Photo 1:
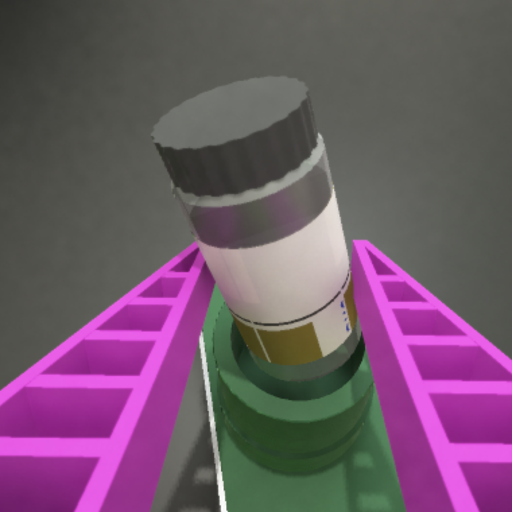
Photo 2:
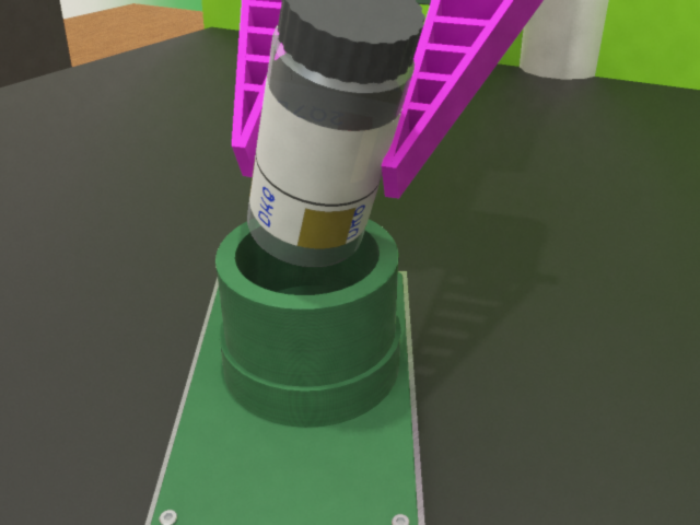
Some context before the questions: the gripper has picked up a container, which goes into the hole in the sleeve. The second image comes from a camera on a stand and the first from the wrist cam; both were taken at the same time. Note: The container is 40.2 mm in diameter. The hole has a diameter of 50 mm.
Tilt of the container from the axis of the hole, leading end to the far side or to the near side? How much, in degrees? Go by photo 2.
far side, 14°
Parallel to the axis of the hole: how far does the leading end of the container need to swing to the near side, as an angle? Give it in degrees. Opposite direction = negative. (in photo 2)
+14
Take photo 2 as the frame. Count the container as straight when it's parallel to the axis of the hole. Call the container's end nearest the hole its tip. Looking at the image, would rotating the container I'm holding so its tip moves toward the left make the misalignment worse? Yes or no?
Yes
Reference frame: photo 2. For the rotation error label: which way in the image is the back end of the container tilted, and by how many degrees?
Right, 11°
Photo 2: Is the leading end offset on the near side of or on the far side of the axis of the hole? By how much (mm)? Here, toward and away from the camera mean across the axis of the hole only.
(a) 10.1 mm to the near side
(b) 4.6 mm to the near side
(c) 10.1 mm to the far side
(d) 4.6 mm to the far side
d
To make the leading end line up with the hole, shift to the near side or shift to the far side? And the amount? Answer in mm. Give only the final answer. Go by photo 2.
near side, 4.6 mm
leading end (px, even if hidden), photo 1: (305, 332)
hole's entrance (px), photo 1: (298, 332)
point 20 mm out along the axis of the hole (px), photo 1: (300, 302)
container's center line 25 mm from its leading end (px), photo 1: (288, 283)
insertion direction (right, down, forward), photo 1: [-0.02, 0.70, 0.71]
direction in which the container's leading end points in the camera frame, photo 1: [0.23, 0.78, 0.57]
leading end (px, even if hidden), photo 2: (304, 227)
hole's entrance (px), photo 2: (307, 252)
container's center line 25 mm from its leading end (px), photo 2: (317, 172)
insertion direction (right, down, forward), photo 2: [0.00, 0.83, 0.56]
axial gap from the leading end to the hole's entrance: 7.3 mm
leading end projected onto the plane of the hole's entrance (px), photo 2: (305, 245)
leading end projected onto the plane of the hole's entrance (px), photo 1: (304, 342)
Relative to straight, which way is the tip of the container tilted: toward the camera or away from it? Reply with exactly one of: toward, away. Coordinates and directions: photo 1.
toward
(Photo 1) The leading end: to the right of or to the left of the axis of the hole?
right
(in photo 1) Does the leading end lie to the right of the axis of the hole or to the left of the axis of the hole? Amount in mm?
right, 2.5 mm
